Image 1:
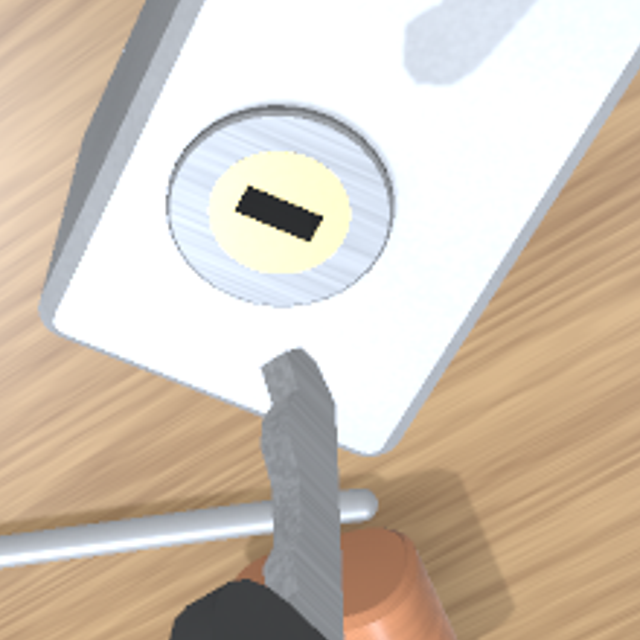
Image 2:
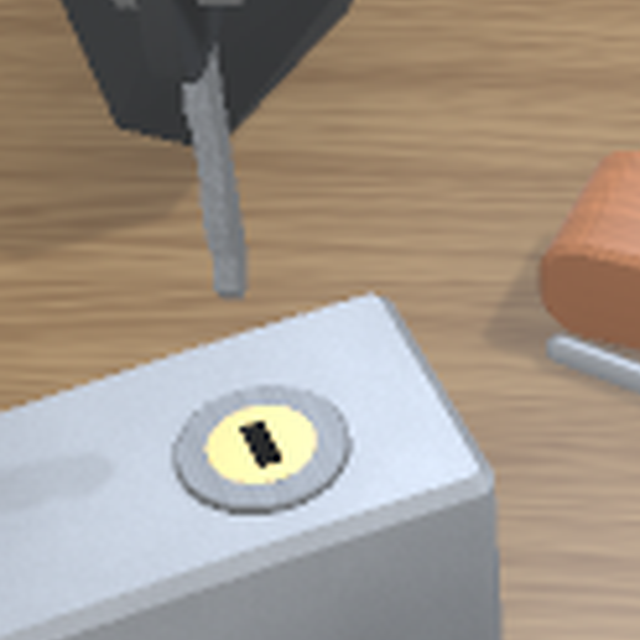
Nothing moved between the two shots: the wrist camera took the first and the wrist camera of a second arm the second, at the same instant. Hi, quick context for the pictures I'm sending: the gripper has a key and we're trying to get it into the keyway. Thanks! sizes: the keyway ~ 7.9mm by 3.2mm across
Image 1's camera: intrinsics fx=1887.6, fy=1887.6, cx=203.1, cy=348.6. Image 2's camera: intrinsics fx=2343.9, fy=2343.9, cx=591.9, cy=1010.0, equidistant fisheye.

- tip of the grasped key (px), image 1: (296,362)
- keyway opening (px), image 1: (279,213)
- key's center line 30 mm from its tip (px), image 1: (298,610)
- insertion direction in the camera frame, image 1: [0.08, -0.57, 0.82]
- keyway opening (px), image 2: (261,444)
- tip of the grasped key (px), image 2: (233,292)
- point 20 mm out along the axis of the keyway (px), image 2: (242,322)
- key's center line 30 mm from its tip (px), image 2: (198,78)
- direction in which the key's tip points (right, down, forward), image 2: [0.02, 0.55, 0.84]
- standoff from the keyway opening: 22.3 mm
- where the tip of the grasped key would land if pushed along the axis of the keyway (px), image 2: (255,429)
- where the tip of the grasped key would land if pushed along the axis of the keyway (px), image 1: (305,226)

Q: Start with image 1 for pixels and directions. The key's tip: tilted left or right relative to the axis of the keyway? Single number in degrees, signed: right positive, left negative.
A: -2

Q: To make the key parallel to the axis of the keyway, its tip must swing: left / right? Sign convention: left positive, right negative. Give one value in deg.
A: -2

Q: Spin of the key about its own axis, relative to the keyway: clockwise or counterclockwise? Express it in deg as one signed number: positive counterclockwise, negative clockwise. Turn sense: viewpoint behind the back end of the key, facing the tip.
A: -28

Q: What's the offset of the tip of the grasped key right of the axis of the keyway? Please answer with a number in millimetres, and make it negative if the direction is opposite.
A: 2.5

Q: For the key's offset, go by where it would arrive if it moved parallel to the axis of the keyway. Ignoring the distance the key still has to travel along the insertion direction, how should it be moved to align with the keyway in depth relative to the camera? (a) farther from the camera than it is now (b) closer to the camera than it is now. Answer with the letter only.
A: b

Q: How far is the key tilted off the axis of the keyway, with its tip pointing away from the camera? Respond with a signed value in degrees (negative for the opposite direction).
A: -1

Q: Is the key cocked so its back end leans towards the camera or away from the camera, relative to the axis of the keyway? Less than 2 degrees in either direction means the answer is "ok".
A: ok

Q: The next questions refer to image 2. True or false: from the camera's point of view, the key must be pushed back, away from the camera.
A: False

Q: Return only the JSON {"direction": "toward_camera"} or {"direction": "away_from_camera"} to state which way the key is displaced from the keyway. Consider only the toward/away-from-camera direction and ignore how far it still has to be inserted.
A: {"direction": "away_from_camera"}

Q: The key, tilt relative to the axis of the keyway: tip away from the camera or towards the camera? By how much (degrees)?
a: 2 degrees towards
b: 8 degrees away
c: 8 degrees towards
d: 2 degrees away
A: a

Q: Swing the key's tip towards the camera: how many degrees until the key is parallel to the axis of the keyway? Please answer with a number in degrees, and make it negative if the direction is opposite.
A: -2
